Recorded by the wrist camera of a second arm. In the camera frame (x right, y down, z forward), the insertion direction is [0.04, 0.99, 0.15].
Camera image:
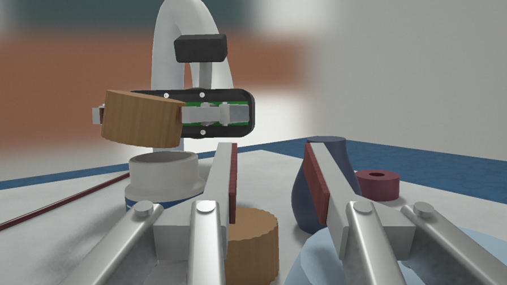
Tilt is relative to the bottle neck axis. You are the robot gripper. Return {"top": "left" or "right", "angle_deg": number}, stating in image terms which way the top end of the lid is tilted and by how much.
{"top": "right", "angle_deg": 12}
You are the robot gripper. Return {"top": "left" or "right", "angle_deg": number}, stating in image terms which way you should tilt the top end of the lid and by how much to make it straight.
{"top": "left", "angle_deg": 12}
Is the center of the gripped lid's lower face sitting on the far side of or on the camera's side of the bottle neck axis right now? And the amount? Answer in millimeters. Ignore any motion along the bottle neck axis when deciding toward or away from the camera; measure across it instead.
Unclear from this view: somewhere between 1.0 mm to the far side and 16.0 mm to the far side. I'd look again from closer, or from another side.
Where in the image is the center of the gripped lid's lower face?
[141, 139]
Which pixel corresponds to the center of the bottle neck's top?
[163, 156]
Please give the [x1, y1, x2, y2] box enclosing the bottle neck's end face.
[129, 150, 196, 163]
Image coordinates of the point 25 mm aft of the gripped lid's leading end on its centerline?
[146, 103]
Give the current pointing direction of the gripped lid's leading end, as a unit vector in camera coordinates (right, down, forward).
[-0.17, 0.98, 0.12]
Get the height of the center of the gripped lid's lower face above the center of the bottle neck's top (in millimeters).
10.9 mm
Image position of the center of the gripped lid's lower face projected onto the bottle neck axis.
[162, 140]
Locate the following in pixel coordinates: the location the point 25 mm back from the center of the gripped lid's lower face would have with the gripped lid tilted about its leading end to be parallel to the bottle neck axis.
[138, 102]
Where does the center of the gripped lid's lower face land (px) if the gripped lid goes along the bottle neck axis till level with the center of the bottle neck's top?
[142, 155]
